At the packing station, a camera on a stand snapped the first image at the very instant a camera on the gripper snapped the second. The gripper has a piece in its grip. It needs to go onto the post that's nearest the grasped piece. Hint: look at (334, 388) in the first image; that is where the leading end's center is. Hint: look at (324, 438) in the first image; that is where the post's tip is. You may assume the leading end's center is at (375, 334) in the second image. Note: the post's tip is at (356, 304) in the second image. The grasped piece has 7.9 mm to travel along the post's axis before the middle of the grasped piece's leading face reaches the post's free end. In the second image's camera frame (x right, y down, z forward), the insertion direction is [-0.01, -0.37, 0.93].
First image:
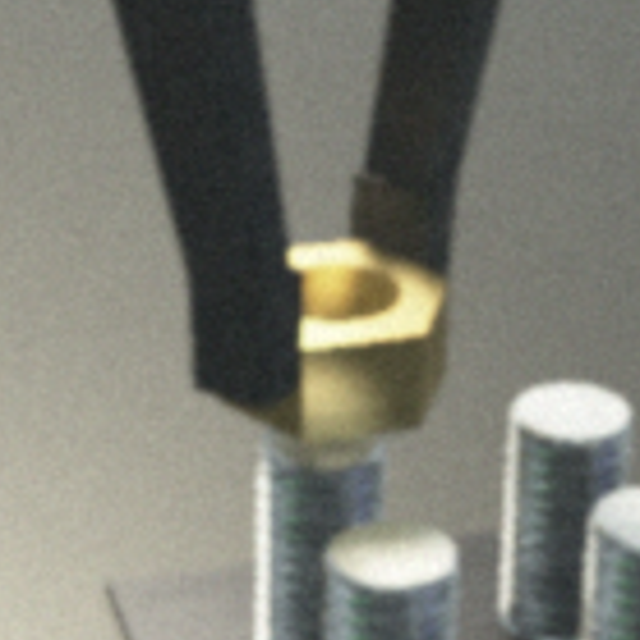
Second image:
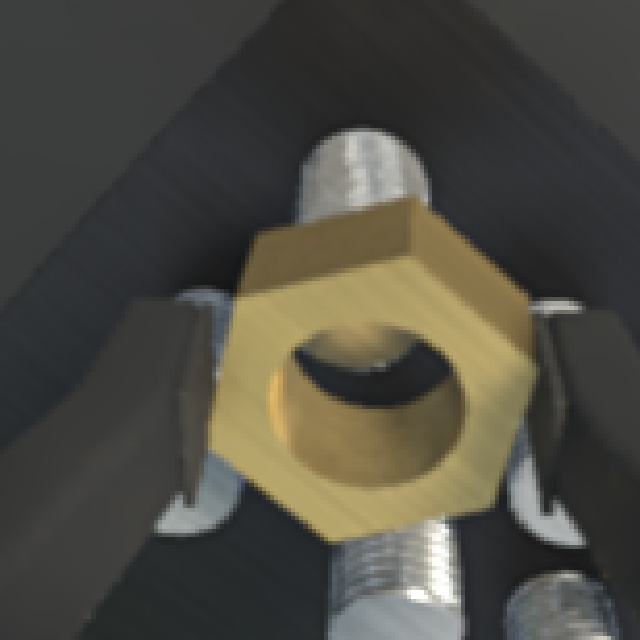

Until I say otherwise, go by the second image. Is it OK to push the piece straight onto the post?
No. Swing the piece's tail end 2 degrees to the right, pivoting on its leading end. Shift the piece 2.4 mm to the left. Then guide it straight on.
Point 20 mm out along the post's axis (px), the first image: (327, 324)
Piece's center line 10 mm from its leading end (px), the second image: (371, 376)
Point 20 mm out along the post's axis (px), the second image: (352, 383)
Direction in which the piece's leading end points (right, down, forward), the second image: [0.03, -0.38, 0.93]
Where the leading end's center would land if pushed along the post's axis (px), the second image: (376, 304)
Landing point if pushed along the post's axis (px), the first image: (332, 432)
